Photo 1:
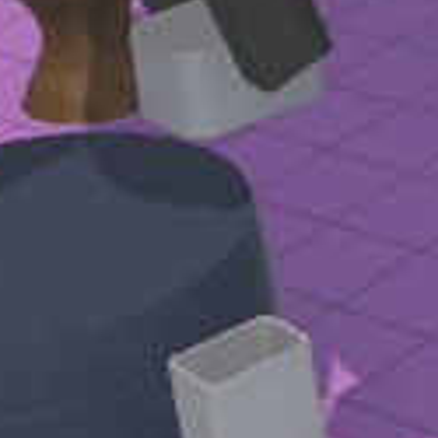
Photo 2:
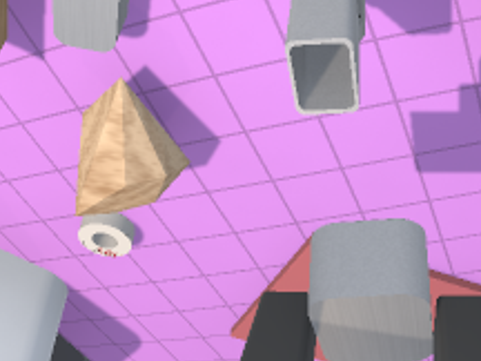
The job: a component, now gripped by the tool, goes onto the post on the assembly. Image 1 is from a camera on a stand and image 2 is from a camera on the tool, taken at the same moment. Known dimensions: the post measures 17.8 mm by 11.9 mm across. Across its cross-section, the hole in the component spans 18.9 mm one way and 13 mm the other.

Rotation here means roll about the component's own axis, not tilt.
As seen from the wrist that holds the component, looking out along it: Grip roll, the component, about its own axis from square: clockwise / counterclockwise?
Counterclockwise
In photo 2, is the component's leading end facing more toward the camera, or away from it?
Away
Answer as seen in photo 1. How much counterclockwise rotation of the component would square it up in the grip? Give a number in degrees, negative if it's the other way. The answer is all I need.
-6
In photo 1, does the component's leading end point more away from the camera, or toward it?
Away
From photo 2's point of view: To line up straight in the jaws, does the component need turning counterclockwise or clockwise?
Clockwise
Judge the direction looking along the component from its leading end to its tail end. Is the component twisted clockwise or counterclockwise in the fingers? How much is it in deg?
6 degrees clockwise
